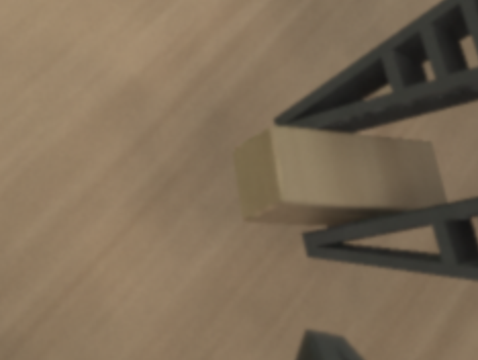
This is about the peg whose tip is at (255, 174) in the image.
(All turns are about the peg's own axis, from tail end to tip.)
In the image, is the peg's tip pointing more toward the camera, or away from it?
Toward
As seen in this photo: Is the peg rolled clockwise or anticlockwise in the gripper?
Anticlockwise
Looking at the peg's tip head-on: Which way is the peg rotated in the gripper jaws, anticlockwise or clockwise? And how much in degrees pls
6° anticlockwise
